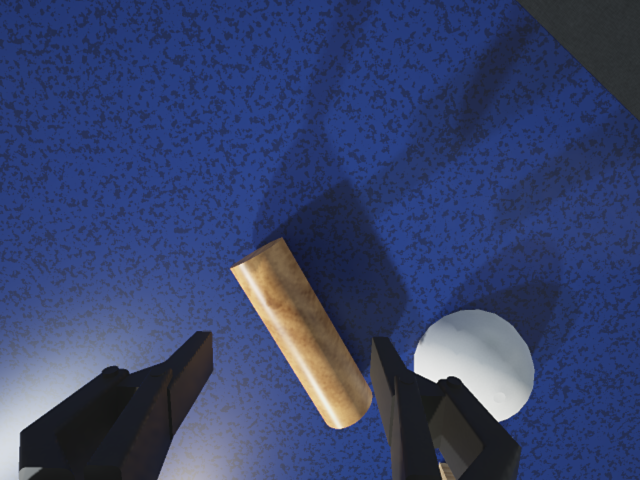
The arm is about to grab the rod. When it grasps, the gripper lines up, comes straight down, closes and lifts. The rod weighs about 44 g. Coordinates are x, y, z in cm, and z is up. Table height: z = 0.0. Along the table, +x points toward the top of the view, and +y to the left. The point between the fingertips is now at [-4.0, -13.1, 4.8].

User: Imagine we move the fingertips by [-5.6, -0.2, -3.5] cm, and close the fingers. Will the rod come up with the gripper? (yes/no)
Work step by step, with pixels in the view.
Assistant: Open fingertips: [243, 408] and [361, 411]
Their height above the table: 1.4 cm
Way in: clear.
The fingers overlap it by 1.7 cm from their tips.
They only catch its edge, so the first finger pushes it aside.
Answer: no
